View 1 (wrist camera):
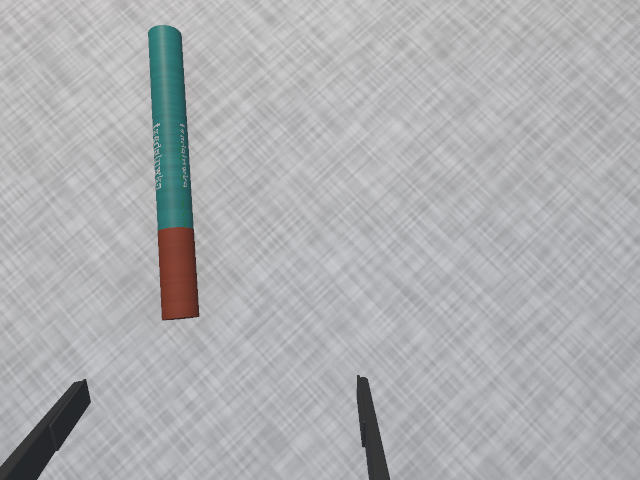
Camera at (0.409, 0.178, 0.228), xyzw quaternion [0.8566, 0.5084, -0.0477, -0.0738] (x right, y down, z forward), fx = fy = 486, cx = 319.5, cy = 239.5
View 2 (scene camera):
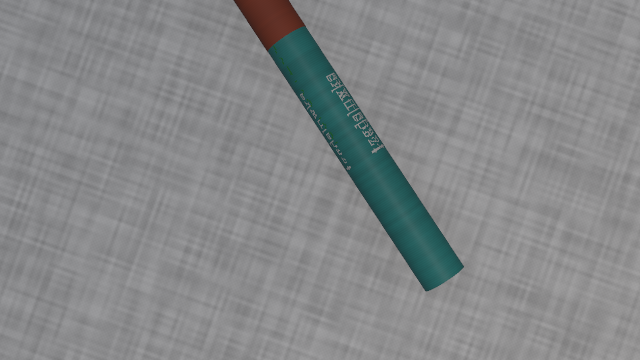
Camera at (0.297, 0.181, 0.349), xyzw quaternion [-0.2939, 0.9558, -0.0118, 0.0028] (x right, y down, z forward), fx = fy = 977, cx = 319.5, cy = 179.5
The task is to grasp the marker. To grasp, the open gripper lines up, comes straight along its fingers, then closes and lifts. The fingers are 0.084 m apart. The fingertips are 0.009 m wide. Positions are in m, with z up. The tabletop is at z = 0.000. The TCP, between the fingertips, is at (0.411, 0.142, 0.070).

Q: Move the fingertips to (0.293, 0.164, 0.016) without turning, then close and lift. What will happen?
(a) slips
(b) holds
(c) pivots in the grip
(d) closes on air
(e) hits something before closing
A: a
